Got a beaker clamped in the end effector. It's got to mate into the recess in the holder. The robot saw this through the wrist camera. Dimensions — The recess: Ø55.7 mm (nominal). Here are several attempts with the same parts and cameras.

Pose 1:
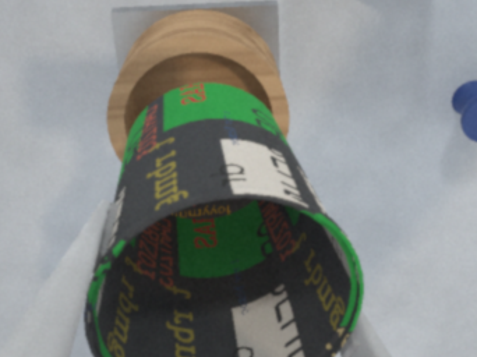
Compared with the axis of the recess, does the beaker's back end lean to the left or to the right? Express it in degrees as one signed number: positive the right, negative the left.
5.1

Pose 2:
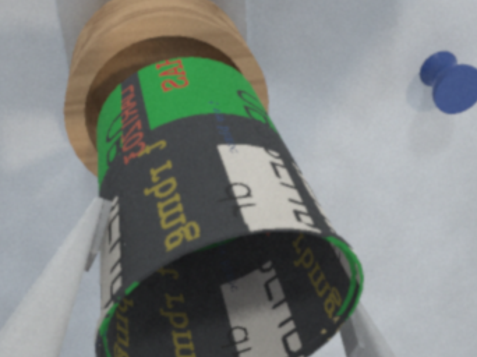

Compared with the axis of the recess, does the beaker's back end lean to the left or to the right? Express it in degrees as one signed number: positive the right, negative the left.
2.2

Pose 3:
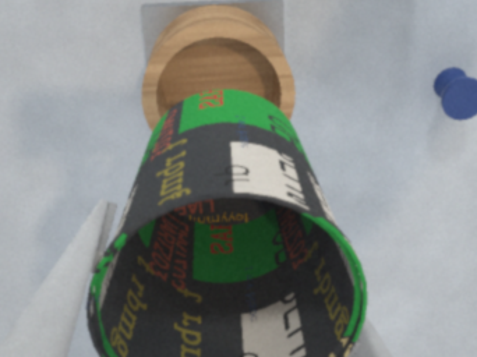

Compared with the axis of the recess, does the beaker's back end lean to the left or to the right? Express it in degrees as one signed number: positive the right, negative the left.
-1.1

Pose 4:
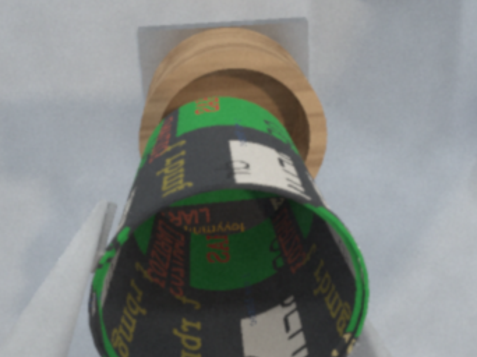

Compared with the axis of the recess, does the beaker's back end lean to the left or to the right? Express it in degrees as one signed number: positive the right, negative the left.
0.0

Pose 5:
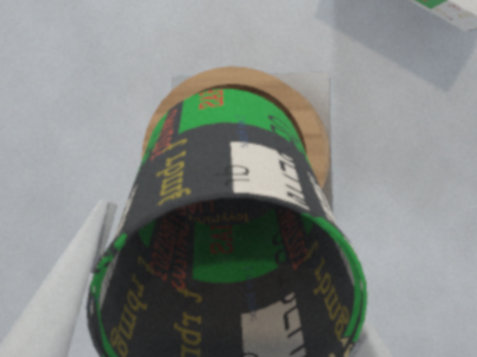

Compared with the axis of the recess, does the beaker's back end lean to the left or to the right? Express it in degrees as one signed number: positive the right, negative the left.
12.6

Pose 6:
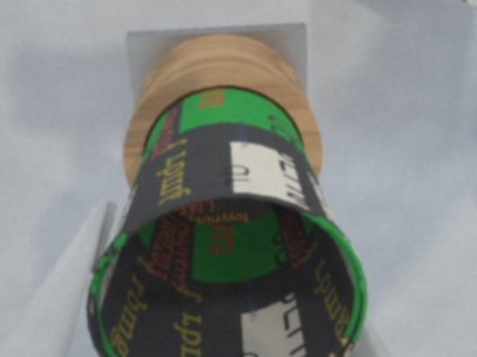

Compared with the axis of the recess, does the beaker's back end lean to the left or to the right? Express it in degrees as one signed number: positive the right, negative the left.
0.0
